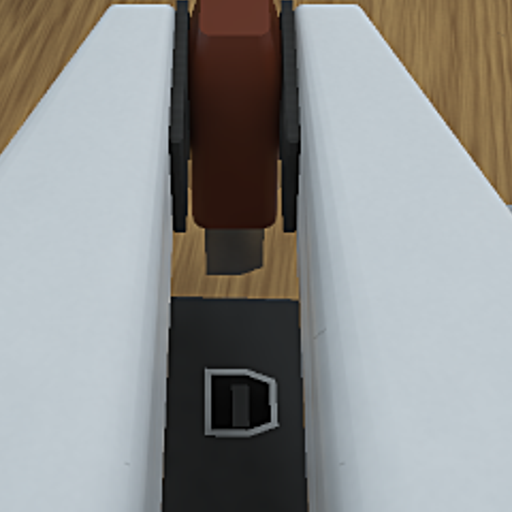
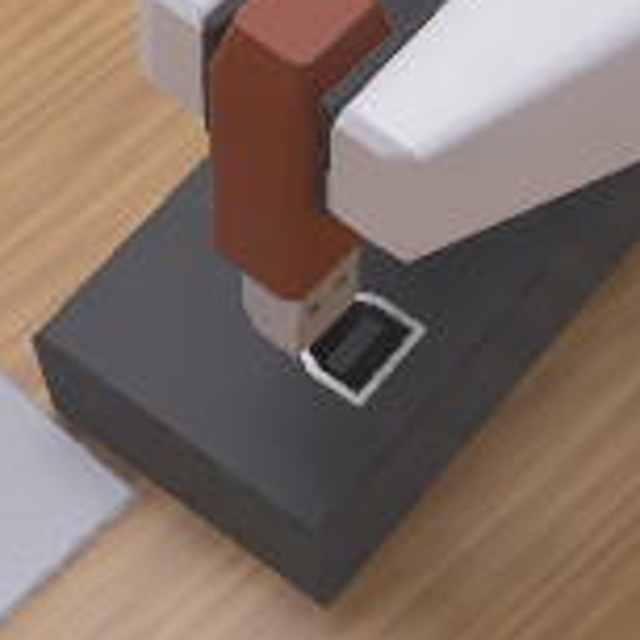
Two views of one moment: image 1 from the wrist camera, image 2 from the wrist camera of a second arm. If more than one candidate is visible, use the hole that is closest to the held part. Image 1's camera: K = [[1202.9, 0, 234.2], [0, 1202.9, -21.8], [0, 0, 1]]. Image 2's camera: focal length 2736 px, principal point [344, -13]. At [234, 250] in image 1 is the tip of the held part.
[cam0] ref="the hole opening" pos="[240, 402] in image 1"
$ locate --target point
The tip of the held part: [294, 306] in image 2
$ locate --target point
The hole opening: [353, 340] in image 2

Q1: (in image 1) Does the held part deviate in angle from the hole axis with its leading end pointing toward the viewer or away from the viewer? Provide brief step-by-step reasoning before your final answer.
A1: Leading end at [234, 250]
30 mm back along its center line: [234, 87]
If it were straight, that would be at [249, 72]
The difference has a component of 15.5 px toward the viewer
At about 5.63 px/mm, that's 15.5 / 5.63 = 2.8 mm
Its tail end leans asin(2.8 / 30) = 5° that way, so its leading end points away from the viewer
=> Away
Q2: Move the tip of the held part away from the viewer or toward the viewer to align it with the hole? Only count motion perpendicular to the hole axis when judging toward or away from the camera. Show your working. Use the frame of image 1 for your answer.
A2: Image 1: leading end at [234, 250], hole at [240, 402]
Image 2: leading end at [294, 306], hole at [353, 340]
Let g be the gap along the axis, d the offset away from image 1's camera, and s the offset to the right in image 1
s ≈ -2.6 mm
In image 1 it looks 18.3 mm out along the axis: 0.58 g + 0.81 d + 0.01 s = 18.3
In image 2 it looks 3.6 mm out along the axis: 0.49 g - 0.55 d + 0.67 s = 3.6
Solving: g = 20.1 mm, d = 8.2 mm
=> Toward
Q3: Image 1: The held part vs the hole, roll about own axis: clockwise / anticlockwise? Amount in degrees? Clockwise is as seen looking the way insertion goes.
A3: Clockwise, 1°
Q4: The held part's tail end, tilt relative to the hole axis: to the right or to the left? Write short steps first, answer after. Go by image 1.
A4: Leading end at [234, 250]
30 mm back along its center line: [234, 87]
If it were straight, that would be at [249, 72]
The difference has a component of 13.0 px to the left
At about 8.75 px/mm, that's 13.0 / 8.75 = 1.5 mm
Its tail end leans asin(1.5 / 30) = 3° that way, so its leading end points to the right
=> Left
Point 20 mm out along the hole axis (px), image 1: [250, 303]
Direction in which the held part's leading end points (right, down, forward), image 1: [0.00, 0.76, 0.65]
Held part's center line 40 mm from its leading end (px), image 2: [304, 25]
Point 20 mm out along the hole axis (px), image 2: [339, 229]
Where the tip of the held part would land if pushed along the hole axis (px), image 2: [312, 415]
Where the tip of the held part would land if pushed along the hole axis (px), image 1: [226, 349]
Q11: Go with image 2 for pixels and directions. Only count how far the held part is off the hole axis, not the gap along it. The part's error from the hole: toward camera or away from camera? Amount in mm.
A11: Toward camera, 7.1 mm.
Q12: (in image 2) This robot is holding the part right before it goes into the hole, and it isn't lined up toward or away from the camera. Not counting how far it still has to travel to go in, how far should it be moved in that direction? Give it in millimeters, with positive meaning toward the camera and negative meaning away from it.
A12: -7.1 mm
